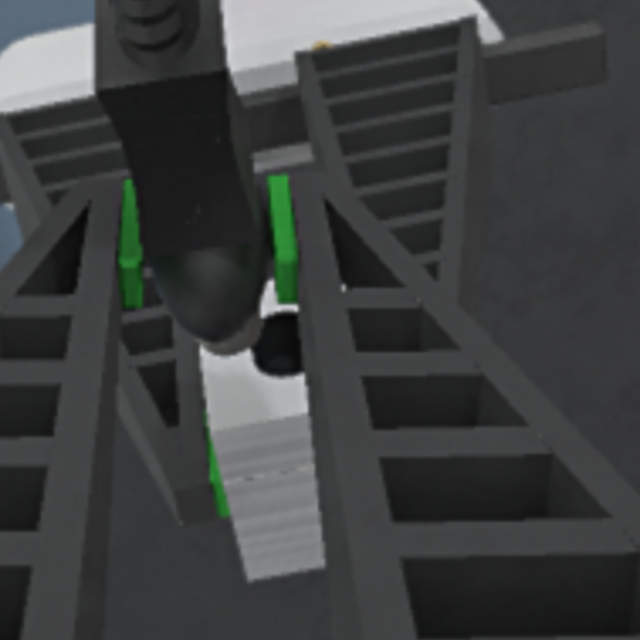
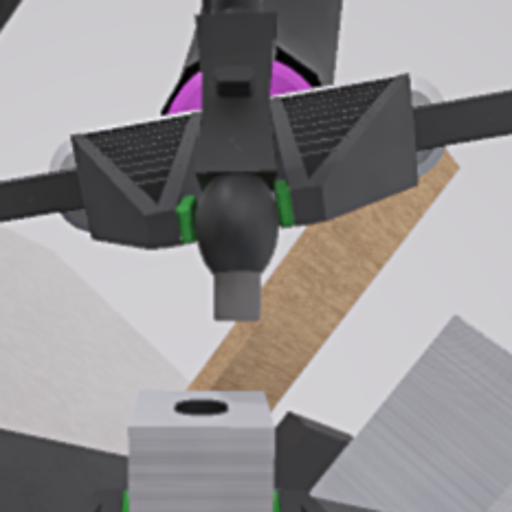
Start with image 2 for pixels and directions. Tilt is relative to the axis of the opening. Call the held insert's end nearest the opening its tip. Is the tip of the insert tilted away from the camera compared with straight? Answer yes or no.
no

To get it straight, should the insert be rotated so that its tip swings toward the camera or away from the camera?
Away from the camera

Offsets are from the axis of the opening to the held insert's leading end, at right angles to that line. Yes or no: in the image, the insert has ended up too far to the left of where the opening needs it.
No

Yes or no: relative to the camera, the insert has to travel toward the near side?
Yes
